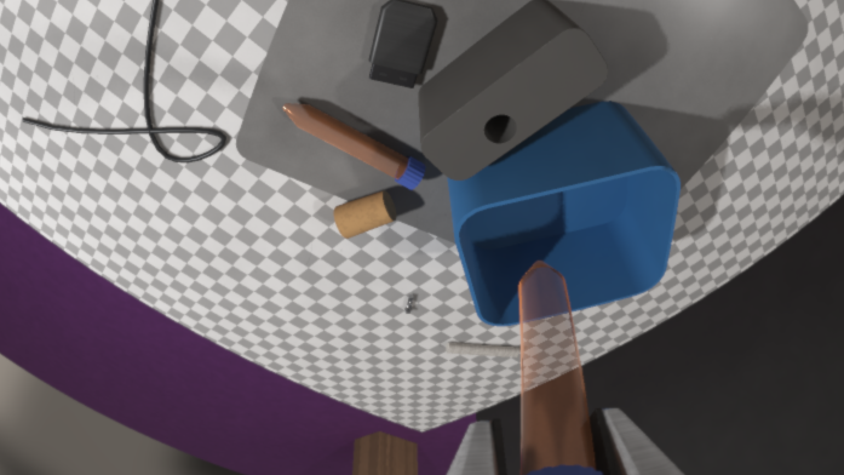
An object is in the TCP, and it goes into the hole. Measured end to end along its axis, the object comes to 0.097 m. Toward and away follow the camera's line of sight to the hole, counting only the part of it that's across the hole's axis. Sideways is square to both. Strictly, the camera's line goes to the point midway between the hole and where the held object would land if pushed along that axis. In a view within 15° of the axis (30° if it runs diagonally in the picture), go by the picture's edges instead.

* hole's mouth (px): (500, 129)
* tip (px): (539, 265)
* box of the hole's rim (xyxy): [484, 114, 516, 143]
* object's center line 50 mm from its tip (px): (551, 368)
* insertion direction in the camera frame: [0.00, -0.63, 0.78]
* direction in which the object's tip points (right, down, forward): [0.19, -0.39, 0.90]
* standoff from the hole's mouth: 85.0 mm
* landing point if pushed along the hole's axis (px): (499, 136)

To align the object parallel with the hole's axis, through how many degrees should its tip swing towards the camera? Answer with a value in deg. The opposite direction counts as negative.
19

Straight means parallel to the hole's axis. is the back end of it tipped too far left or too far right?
left

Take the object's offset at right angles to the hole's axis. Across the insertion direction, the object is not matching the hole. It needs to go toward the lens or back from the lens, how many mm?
Toward the lens, 3.5 mm.

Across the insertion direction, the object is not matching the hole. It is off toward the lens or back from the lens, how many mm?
Back from the lens, 3.5 mm.
